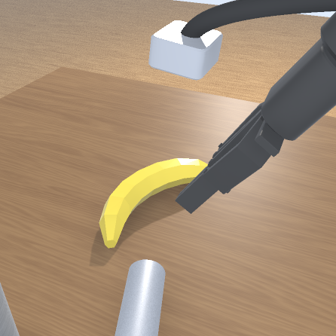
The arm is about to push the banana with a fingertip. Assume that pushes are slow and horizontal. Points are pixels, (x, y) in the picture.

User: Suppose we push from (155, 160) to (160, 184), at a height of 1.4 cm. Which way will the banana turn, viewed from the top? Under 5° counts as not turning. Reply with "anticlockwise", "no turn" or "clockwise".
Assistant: clockwise
